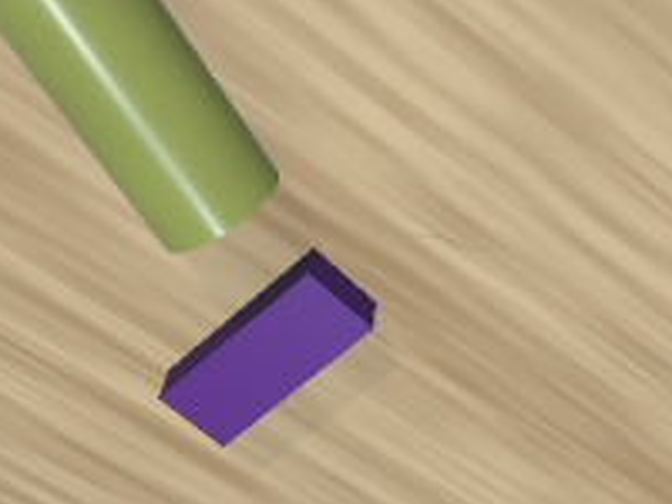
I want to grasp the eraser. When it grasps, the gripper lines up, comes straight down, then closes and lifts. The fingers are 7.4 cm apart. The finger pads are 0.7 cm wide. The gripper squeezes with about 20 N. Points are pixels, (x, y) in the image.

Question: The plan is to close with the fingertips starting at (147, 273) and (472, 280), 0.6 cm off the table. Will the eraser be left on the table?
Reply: Yes
